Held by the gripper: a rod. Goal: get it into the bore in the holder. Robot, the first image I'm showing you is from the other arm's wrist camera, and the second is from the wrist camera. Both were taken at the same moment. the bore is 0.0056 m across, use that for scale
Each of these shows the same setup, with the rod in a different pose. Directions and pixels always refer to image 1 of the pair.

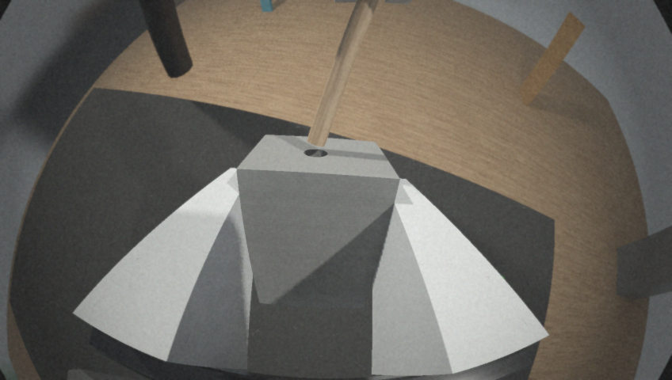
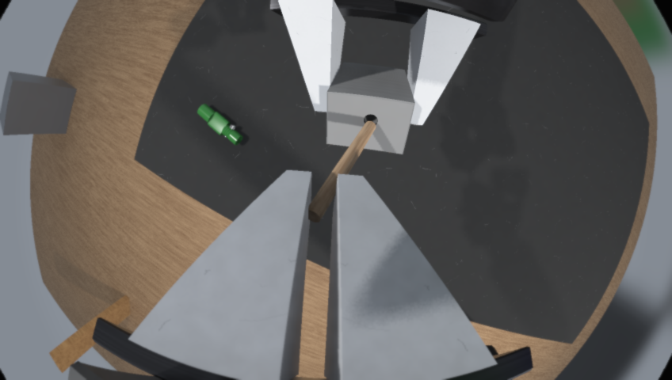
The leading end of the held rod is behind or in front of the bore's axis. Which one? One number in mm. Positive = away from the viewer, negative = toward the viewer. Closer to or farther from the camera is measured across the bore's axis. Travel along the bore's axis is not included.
1
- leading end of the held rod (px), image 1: (315, 142)

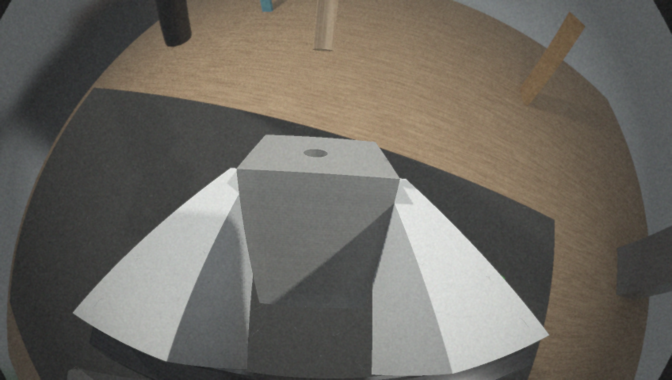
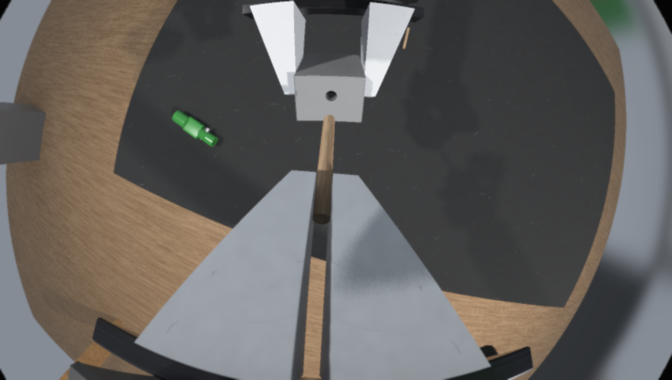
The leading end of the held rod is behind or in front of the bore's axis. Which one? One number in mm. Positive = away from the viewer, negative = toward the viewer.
0
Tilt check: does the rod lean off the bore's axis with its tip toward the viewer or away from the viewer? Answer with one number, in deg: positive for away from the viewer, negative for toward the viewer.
0
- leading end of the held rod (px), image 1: (323, 50)

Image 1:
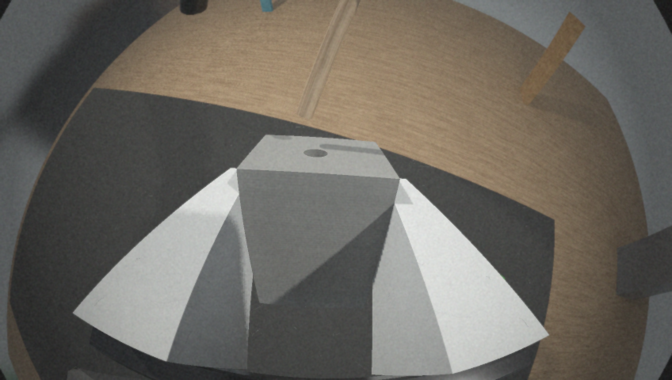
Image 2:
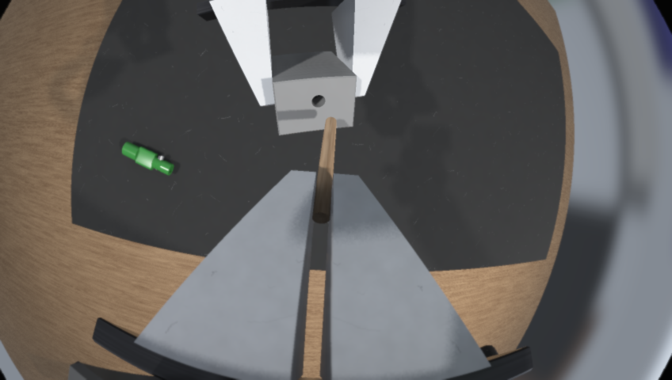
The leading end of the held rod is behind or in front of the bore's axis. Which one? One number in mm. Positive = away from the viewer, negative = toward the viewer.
6
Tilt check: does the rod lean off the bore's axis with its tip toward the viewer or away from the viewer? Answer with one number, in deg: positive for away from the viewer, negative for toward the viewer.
3
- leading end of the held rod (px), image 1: (304, 115)
